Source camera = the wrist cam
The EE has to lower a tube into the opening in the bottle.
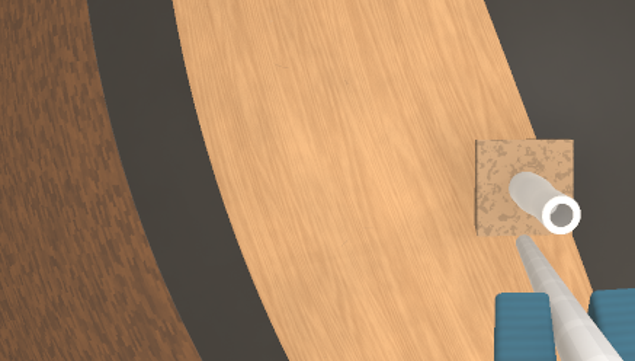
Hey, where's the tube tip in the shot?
(524, 242)

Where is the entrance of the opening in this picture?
(561, 215)

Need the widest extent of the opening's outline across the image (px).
24 px

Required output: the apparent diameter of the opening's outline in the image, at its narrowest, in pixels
23 px

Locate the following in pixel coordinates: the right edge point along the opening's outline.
(573, 214)

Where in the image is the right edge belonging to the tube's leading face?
(532, 242)

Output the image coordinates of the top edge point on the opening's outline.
(561, 203)

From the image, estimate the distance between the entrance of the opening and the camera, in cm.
18.9 cm

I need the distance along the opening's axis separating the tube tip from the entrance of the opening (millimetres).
19.4 mm

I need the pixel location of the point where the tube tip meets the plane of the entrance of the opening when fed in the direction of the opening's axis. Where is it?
(517, 231)

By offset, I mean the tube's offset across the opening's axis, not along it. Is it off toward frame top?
No

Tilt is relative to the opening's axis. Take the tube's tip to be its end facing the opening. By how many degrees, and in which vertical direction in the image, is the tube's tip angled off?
6° down

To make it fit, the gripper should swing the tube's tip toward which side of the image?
Left

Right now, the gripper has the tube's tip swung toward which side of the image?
Right
